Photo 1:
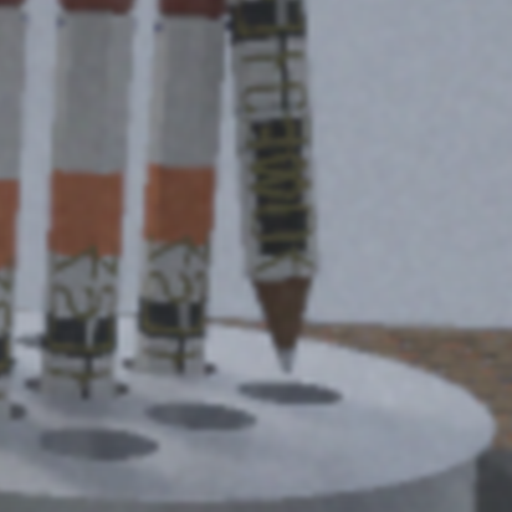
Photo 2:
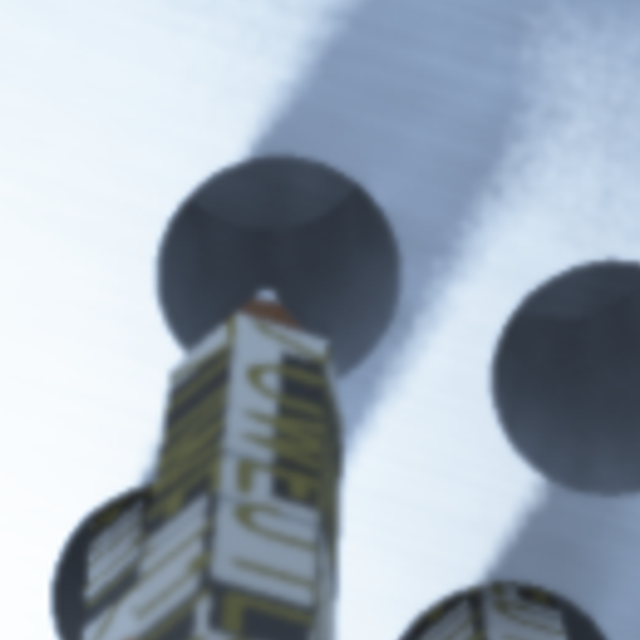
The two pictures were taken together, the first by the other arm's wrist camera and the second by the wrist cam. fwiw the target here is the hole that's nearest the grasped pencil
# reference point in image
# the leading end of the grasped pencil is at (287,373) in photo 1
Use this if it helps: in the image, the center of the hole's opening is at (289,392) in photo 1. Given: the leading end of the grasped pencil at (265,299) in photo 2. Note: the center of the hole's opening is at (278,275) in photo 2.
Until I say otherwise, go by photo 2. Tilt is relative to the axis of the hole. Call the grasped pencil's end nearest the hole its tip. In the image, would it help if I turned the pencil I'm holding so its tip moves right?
No
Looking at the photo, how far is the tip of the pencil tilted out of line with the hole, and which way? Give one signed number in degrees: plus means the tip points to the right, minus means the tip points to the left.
3°
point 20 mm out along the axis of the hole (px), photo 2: (284,370)
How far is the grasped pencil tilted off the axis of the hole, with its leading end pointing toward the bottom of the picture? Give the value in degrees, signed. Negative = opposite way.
-9
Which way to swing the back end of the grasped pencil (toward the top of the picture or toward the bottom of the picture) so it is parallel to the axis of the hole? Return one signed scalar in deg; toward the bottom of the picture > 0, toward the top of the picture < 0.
-9
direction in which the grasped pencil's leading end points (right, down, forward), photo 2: [0.01, -0.34, 0.94]
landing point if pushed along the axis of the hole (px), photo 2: (264,288)
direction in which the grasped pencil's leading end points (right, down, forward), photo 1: [0.08, 0.99, 0.10]
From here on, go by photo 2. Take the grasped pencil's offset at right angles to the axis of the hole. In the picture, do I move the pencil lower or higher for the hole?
Move it higher in the picture.
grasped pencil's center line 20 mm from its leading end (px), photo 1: (278,226)
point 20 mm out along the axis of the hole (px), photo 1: (301,246)
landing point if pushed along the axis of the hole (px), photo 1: (285,391)
